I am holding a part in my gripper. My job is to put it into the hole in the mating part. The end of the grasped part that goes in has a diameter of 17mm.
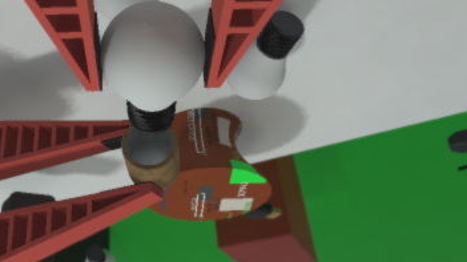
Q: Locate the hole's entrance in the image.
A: (149, 143)
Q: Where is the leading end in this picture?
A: (151, 114)
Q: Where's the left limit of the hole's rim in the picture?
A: (126, 147)
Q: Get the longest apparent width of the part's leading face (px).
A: 44 px
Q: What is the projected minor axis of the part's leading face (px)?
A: 38 px
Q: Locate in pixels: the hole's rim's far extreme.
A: (145, 122)
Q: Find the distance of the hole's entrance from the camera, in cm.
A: 20.2 cm
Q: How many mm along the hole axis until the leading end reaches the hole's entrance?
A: 22.5 mm
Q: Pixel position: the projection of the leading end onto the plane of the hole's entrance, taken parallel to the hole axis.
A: (155, 141)
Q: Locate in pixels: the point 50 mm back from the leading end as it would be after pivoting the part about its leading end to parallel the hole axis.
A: (137, 29)
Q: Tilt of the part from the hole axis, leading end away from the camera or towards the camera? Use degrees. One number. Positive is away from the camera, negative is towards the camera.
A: -1
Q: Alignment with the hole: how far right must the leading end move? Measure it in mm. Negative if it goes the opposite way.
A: -2.4
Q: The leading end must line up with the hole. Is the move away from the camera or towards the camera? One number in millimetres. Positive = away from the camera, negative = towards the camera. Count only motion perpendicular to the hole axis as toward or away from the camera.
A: -0.4
